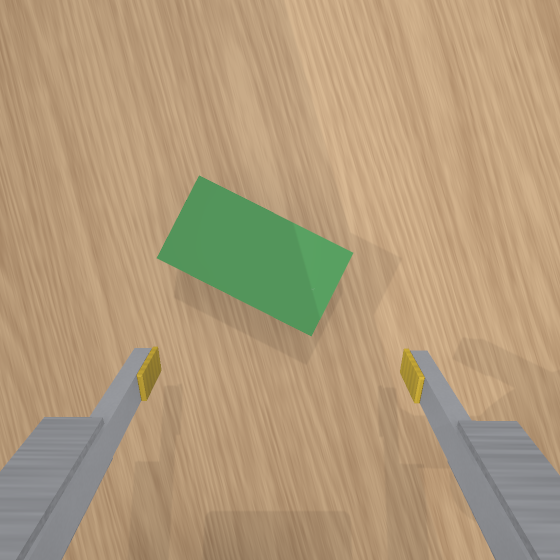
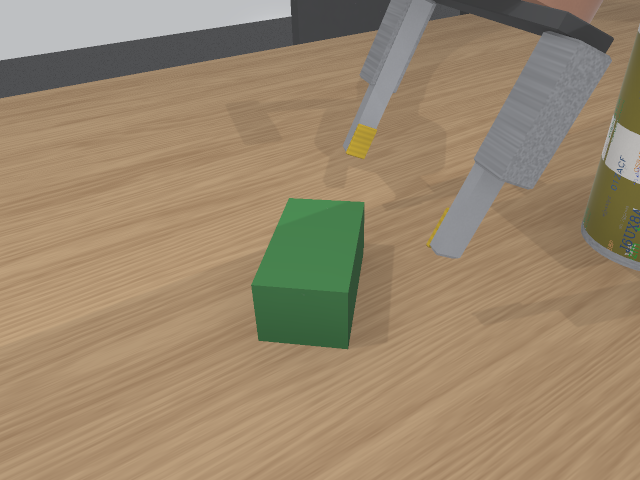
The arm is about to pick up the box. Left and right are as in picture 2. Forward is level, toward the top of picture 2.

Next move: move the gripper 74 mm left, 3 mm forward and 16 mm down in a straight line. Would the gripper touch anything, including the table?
Yes
